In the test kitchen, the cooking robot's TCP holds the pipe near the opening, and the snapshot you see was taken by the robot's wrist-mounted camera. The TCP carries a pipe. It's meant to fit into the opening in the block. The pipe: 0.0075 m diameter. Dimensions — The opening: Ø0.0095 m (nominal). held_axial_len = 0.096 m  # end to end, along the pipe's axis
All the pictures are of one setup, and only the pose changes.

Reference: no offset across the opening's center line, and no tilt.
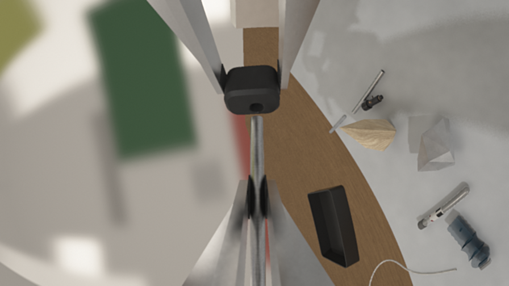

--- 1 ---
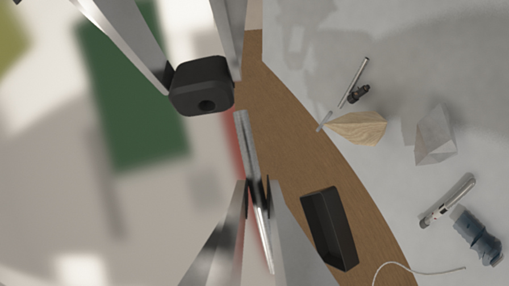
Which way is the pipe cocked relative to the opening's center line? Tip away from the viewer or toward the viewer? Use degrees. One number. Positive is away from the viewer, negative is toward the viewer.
-27
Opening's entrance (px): [207, 106]
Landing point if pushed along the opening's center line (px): [239, 102]

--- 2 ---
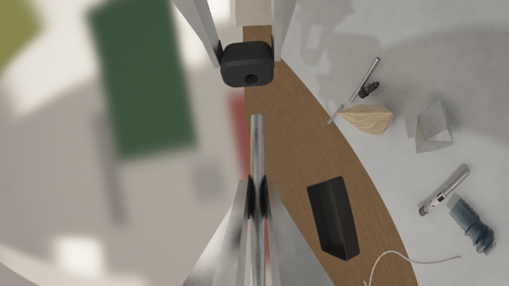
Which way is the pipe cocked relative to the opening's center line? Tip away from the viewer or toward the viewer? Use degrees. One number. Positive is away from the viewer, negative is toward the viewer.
-3
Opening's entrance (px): [251, 79]
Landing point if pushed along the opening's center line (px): [256, 85]

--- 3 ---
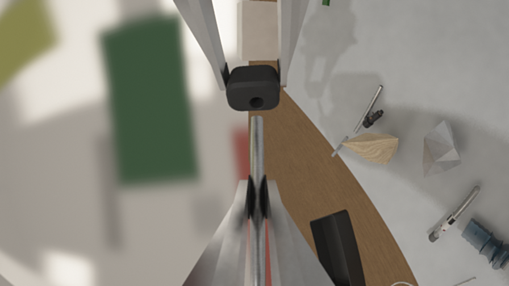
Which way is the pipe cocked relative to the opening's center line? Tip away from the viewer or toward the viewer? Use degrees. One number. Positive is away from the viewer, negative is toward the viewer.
-11
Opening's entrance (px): [257, 103]
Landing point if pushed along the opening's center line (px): [257, 105]

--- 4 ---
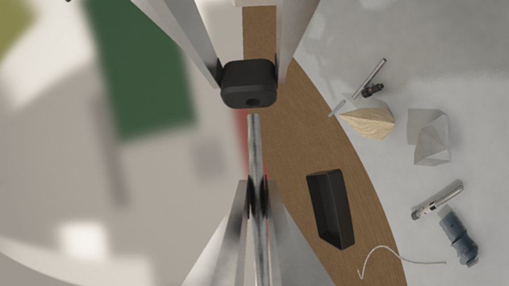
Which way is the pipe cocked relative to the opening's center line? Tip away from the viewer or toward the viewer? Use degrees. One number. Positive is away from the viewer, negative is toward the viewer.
2
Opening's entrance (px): [253, 103]
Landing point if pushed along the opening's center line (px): [253, 100]

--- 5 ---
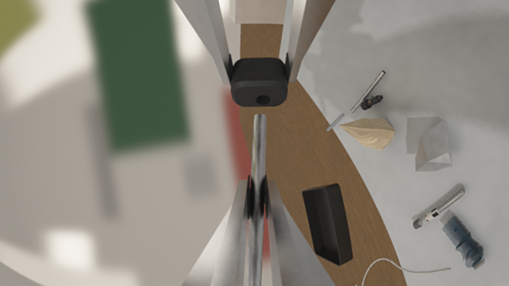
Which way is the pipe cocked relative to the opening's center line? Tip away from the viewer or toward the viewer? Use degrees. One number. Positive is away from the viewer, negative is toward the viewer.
-3
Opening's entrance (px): [263, 100]
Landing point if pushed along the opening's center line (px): [259, 102]

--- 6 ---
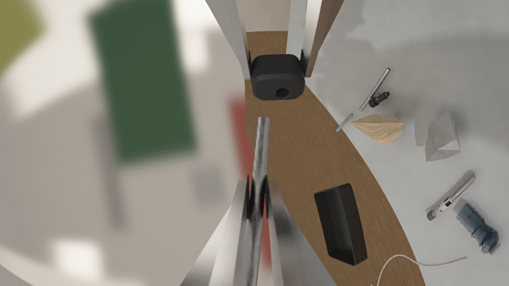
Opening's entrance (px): [282, 93]
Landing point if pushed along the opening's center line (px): [262, 97]

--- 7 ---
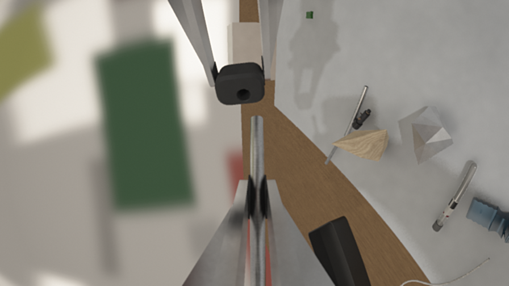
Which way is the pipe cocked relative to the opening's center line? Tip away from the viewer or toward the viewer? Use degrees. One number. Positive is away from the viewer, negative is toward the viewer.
-19
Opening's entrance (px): [243, 95]
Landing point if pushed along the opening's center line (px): [255, 99]
